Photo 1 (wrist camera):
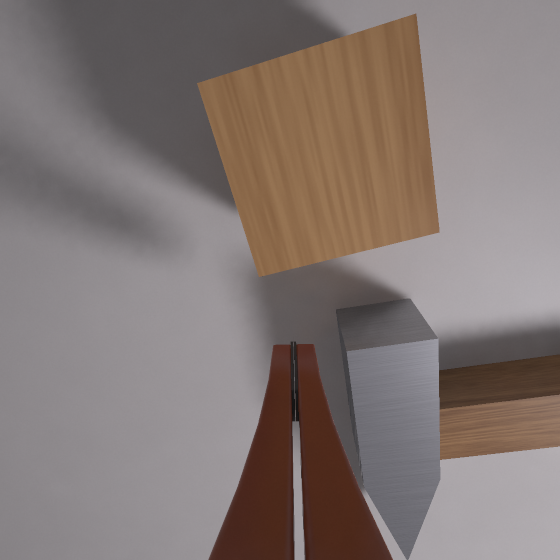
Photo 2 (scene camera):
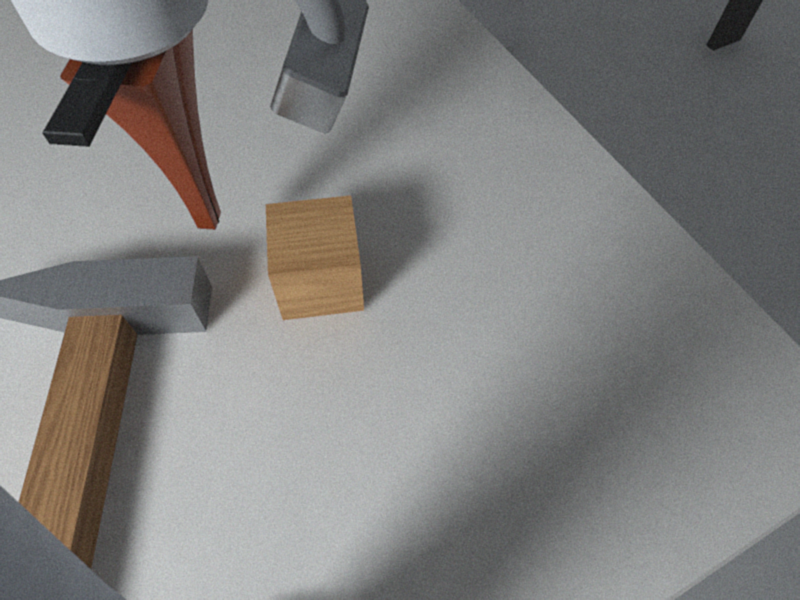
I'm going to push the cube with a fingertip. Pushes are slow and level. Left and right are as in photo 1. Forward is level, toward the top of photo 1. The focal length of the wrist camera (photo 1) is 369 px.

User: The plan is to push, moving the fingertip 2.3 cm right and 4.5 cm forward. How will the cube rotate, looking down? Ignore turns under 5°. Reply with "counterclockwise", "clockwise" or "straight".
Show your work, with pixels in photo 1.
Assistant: The push goes from [293, 355] to [378, 219].
In photo 1, it goes mostly up.
The center of mass is at [318, 154]. Projected to the push's height, it's at [323, 159].
The push's line passes right of the center of mass.
Pushing up, right of the center of mass, turns it counterclockwise.
Answer: counterclockwise
